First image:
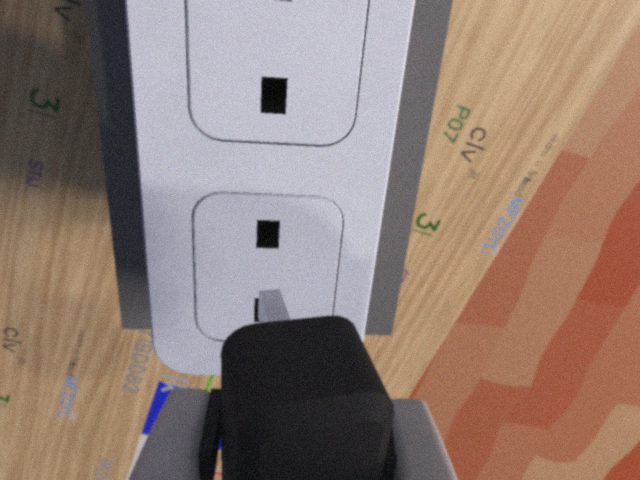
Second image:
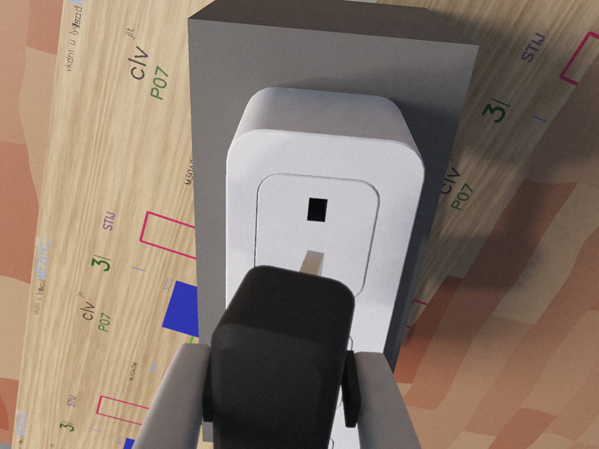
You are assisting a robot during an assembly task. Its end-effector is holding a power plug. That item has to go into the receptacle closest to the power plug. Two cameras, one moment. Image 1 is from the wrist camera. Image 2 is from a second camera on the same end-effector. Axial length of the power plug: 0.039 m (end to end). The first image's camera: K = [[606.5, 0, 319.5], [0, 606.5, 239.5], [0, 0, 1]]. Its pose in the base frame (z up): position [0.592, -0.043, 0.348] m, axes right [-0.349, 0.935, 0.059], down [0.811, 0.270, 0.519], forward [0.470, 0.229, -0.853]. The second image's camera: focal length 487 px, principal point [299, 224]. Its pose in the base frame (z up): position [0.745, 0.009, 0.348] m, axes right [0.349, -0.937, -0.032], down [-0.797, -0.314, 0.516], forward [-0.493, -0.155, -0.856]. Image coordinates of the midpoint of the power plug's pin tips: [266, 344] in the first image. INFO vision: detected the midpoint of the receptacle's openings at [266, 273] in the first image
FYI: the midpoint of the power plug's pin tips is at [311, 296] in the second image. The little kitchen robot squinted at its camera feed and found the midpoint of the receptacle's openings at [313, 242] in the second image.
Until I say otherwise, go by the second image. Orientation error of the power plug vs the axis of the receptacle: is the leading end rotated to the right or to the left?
right
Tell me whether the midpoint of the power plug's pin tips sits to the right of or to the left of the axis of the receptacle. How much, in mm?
0 mm
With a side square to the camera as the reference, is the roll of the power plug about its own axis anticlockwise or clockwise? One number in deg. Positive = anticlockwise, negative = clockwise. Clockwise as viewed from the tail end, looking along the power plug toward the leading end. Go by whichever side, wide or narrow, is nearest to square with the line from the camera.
9
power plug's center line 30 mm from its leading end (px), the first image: [300, 464]
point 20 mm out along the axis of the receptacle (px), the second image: [312, 284]
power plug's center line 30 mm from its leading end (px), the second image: [279, 389]
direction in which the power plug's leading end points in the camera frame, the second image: [0.23, -0.49, 0.84]
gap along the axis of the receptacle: 25 mm
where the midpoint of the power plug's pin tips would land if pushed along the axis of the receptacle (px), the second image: [312, 241]
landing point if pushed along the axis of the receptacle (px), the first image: [268, 274]
